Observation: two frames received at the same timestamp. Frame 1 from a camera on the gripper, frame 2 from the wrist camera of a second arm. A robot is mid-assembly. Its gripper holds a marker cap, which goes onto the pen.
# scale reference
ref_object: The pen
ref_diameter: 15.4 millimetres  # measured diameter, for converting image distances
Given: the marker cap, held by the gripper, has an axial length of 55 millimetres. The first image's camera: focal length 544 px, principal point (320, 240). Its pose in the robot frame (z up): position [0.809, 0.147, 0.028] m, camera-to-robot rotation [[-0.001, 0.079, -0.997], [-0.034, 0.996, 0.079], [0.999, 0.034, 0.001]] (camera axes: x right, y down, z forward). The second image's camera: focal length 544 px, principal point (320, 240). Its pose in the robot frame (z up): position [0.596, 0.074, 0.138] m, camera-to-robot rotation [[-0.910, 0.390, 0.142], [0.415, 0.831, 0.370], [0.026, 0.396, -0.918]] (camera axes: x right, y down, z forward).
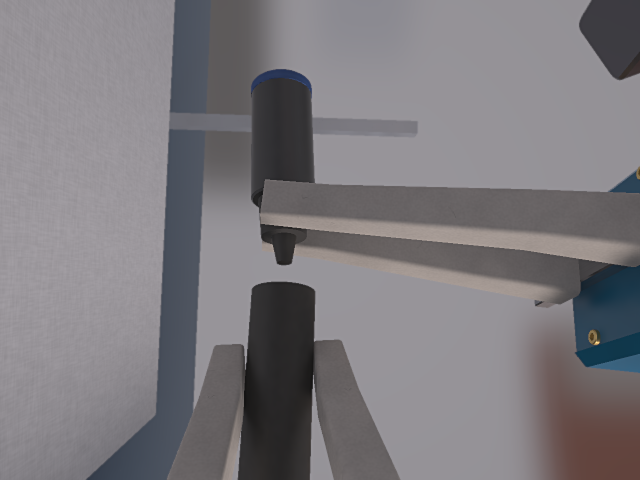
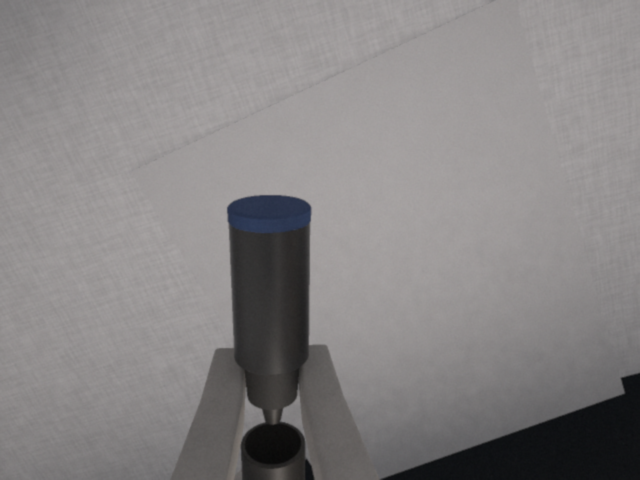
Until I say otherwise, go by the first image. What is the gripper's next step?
Swing the marker cap's tail end 4 degrees right, pivoting on its leading end. Then guide it straight on.
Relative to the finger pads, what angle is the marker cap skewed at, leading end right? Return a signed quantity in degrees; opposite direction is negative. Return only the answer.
5
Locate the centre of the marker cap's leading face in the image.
(283, 290)
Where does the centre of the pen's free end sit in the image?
(284, 262)
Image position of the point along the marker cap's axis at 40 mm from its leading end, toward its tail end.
(276, 436)
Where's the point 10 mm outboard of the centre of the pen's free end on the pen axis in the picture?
(284, 295)
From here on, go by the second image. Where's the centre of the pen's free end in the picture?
(272, 419)
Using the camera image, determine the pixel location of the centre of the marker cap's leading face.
(273, 442)
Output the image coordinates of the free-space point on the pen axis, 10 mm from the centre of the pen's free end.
(273, 448)
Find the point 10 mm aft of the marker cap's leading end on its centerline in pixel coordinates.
(273, 469)
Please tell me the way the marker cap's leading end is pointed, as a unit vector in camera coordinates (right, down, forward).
[0.02, -0.92, -0.39]
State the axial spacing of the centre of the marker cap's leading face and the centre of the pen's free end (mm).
8.4 mm
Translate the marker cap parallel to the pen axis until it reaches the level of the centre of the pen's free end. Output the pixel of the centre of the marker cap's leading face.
(272, 418)
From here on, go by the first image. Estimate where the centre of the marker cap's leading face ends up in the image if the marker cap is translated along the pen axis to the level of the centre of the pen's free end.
(283, 262)
